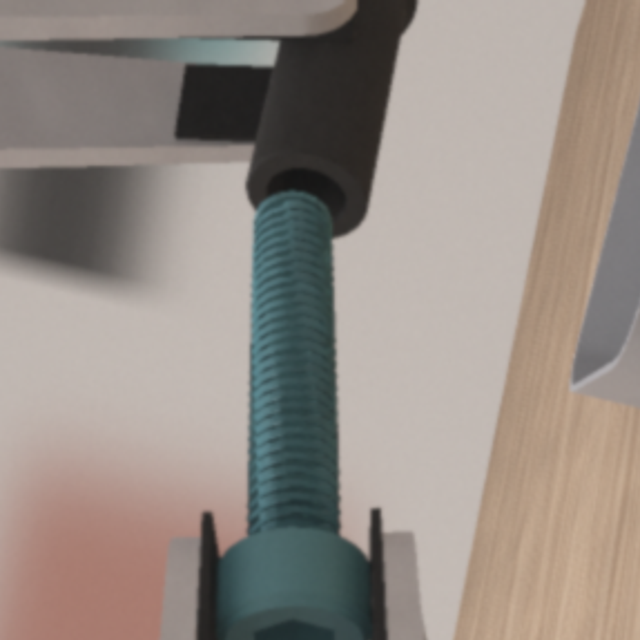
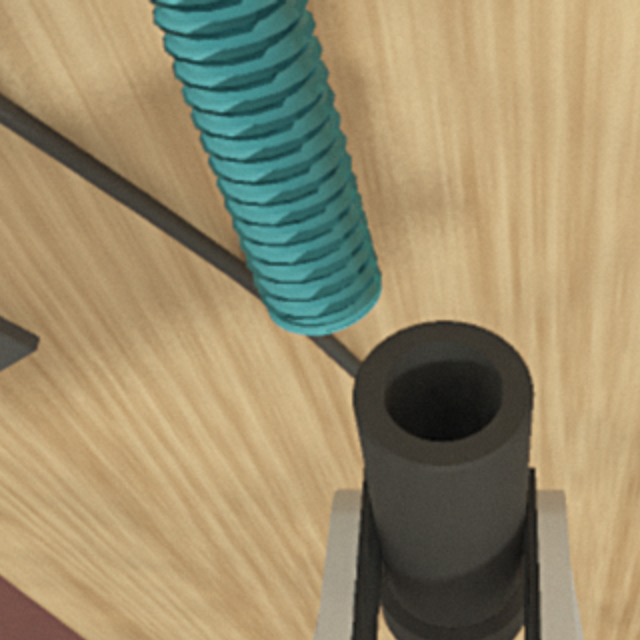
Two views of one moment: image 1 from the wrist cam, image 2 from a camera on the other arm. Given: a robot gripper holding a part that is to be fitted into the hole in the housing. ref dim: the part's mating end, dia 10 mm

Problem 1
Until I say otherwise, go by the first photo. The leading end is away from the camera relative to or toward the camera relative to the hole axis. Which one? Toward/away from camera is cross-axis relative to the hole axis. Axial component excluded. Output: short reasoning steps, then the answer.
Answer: The first photo: leading end at [292, 222], hole at [306, 199]
The second photo: leading end at [325, 297], hole at [443, 390]
Let g be the gap along the axis, d the offset away from the first photo's camera, and s the offset to the right in the first photo
s ≈ -1.1 mm
In the first photo it looks 3.0 mm out along the axis: 0.75 g + 0.66 d = 3.0
In the second photo it looks -9.1 mm across the axis (right is positive): 0.97 d + 0.26 s = -9.1
Solving: g = 12.0 mm, d = -9.1 mm
Final answer: Toward
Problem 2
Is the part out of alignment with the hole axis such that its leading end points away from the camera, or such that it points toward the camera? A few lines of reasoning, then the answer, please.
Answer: If it were straight, the part would be seen about 50° from end-on
It's seen about 41° from end-on
Its tail end leans 50 - 41 = 9° toward the camera, so its leading end points away from the camera
Final answer: Away
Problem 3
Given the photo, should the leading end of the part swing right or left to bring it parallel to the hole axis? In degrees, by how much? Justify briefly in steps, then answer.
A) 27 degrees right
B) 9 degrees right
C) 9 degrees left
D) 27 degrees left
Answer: Leading end at [292, 222]
50 mm back along its center line: [294, 562]
If it were straight, that would be at [212, 589]
The difference has a component of 72.6 px right
At about 9.57 px/mm, that's 72.6 / 9.57 = 7.6 mm
Its tail end leans asin(7.6 / 50) = 9° that way, so its leading end points left
Final answer: B
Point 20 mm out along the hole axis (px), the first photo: [280, 321]
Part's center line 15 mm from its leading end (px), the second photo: [270, 127]
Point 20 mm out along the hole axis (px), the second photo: [433, 234]
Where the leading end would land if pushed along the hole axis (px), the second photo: [343, 384]
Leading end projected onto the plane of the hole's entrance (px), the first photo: [309, 147]
